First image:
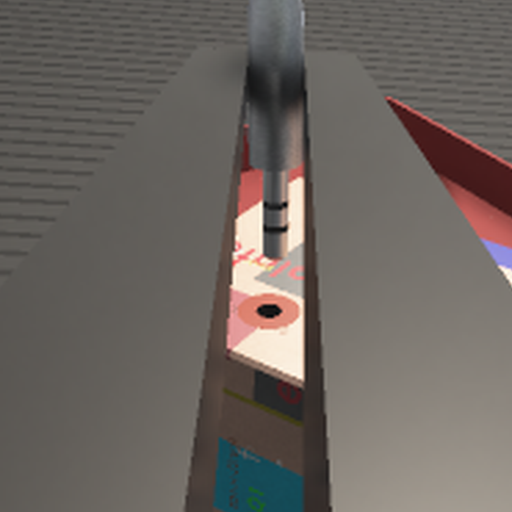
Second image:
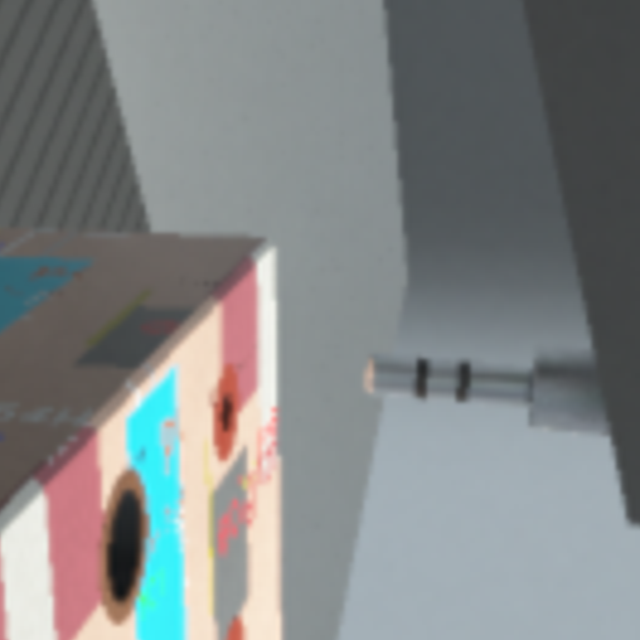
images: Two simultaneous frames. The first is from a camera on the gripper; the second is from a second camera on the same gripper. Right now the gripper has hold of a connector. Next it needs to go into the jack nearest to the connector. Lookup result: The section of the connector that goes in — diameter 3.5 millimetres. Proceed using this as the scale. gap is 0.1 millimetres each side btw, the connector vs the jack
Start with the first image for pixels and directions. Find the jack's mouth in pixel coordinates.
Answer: x=269, y=311

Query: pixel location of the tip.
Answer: x=275, y=256

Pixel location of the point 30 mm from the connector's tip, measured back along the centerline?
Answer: x=275, y=45

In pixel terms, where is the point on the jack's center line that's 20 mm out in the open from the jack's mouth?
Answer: x=274, y=191

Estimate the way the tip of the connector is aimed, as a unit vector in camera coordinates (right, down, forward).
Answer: [-0.04, 0.95, 0.31]

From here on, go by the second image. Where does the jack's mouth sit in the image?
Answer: x=226, y=412

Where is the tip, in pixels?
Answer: x=367, y=374

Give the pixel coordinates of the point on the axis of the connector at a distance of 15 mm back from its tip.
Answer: x=545, y=387

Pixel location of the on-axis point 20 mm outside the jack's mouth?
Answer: x=443, y=426

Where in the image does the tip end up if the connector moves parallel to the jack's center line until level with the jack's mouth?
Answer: x=210, y=365

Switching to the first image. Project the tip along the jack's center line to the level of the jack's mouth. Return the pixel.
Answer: x=271, y=342

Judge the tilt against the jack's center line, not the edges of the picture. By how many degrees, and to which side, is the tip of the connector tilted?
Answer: 2.2° to the right

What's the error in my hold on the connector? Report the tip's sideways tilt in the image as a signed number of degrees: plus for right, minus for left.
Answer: 2.2°

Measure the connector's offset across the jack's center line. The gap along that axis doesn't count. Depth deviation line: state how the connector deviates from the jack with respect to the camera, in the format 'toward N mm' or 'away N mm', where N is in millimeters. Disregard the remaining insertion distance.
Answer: toward 7.8 mm

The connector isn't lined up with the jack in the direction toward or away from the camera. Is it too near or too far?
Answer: Too near

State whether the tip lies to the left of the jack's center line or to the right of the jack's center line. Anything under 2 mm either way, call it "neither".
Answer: neither

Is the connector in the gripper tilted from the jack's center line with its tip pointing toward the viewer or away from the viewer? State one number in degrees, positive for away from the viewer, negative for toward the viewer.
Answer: -4.9

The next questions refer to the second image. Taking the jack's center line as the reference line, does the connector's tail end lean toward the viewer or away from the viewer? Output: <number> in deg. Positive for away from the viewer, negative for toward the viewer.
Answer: +5.2

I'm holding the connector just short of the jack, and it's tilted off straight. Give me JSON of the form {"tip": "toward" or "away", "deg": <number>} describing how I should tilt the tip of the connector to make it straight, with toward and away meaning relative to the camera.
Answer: {"tip": "away", "deg": 5.2}
